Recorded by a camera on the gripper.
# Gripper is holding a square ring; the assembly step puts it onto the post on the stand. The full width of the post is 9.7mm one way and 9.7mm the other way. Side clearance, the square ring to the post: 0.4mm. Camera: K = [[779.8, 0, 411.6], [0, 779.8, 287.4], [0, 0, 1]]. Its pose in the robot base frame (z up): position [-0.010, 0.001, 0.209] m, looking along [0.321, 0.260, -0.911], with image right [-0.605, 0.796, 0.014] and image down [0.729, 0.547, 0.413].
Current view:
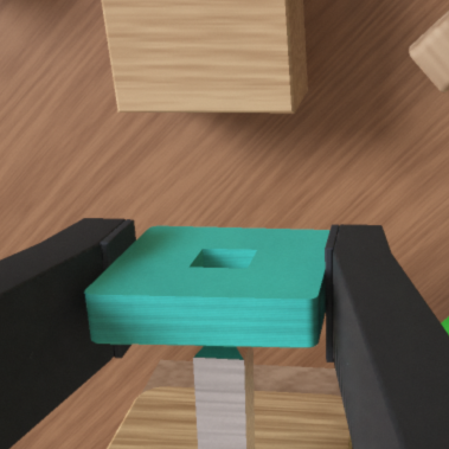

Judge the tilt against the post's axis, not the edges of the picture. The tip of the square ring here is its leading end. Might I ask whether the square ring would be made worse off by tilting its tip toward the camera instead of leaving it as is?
Yes
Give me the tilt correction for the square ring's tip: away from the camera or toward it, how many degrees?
Away from the camera, 3°
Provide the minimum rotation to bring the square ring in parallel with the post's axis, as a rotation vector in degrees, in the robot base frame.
[-2, 2, -2]
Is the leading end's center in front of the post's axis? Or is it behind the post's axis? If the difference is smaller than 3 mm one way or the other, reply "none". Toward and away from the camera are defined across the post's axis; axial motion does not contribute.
none
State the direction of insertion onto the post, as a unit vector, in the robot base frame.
[0.84, 0.55, 0.00]
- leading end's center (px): (226, 302)
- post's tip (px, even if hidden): (223, 338)
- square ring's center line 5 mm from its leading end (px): (225, 278)
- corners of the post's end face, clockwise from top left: (211, 330), (242, 332), (236, 346), (204, 345)
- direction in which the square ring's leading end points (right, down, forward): [-0.03, 0.93, 0.37]
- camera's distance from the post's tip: 15.7 cm
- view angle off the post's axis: 62 degrees
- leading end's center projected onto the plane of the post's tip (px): (228, 339)
